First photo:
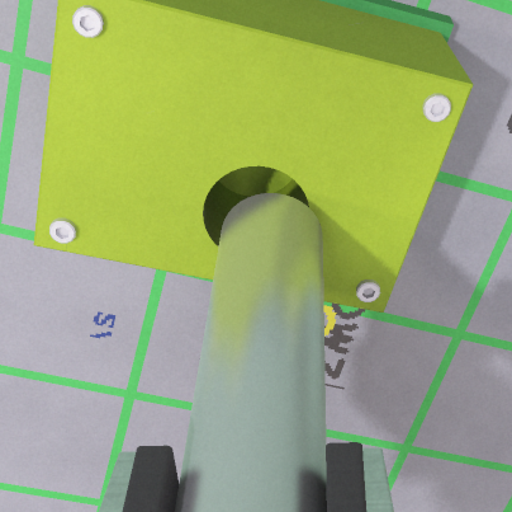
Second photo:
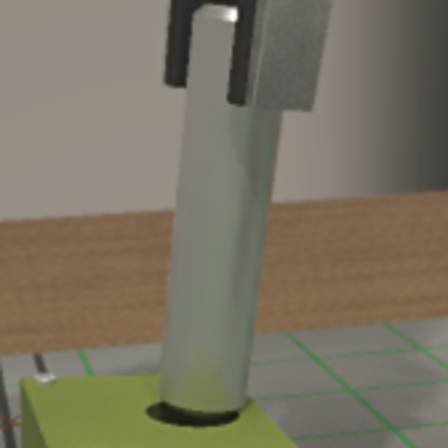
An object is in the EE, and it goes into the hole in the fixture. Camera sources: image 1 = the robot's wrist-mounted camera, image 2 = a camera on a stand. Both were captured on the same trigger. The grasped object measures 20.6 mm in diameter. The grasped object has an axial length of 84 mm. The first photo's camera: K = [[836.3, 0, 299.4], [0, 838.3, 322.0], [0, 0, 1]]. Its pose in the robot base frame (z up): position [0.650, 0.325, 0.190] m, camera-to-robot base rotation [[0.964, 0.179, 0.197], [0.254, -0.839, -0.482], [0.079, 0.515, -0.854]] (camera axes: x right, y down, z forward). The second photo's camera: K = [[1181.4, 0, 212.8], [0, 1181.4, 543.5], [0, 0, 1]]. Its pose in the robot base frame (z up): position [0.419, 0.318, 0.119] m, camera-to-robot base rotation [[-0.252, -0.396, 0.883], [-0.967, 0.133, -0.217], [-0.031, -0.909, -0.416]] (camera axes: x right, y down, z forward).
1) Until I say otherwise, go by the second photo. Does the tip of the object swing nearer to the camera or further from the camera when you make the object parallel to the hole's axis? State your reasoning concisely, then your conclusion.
If it were straight, the object would be seen about 73° from end-on
It's seen about 71° from end-on
Its rear end leans 73 - 71 = 2° nearer to the camera, so its tip points further from the camera
Answer: Nearer

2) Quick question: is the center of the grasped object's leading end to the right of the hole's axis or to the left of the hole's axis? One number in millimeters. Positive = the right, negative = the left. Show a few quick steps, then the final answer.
Tip at (200, 404), hole at (192, 413)
Gap along the axis ≈ 0.8 mm
Pushed straight in, it lands at (200, 407)
Its miss has a component of 7.5 px to the right
Scale that way ≈ 4.33 px/mm
Offset = 7.5 / 4.33 = 1.7 mm
Answer: 1.7

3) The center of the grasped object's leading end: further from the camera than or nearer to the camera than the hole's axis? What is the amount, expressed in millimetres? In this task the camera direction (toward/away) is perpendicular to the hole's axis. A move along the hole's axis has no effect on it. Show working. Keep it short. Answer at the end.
The second photo: tip at (200, 404), hole at (192, 413)
The first photo: tip at (272, 233), hole at (256, 215)
Let g be the gap along the axis, d the offset away from the second photo's camera, and s the offset to the right in the second photo
s ≈ 1.7 mm
In the second photo it looks 2.1 mm out along the axis: 0.96 g + 0.29 d = 2.1
In the first photo it looks 3.1 mm across the axis (right is positive): 0.87 d - 0.49 s = 3.1
Solving: g = 0.8 mm, d = 4.5 mm
Answer: Further, 4.5 mm

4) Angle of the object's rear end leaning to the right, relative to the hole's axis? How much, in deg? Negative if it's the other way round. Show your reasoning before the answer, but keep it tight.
Tip at (200, 404)
50 mm back along its center line: (225, 183)
If it were straight, that would be at (211, 180)
The difference has a component of 14.0 px to the right
At about 4.66 px/mm, that's 14.0 / 4.66 = 3.0 mm
Its rear end leans asin(3.0 / 50) = 3° that way, so its tip points to the left
Answer: 3
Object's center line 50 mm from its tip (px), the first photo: (259, 401)
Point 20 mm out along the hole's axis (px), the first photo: (258, 268)
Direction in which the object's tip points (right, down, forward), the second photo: [-0.11, 0.89, 0.44]
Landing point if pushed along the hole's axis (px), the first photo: (272, 231)

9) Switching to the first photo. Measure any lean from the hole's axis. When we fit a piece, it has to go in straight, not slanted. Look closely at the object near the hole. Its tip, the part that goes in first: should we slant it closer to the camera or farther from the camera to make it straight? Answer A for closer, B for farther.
B

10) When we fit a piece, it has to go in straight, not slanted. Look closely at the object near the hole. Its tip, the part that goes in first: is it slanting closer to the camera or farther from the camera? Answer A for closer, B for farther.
A
